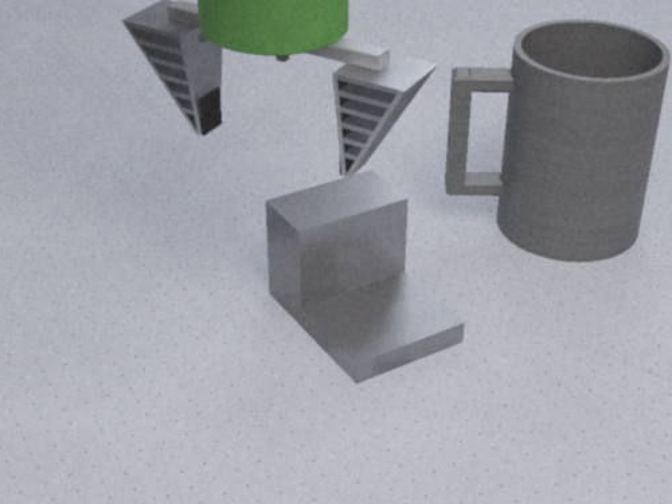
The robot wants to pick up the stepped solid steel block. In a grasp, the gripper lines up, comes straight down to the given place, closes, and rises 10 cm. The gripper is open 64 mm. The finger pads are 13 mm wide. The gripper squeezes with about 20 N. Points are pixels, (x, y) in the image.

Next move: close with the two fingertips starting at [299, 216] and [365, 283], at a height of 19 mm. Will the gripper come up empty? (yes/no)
no
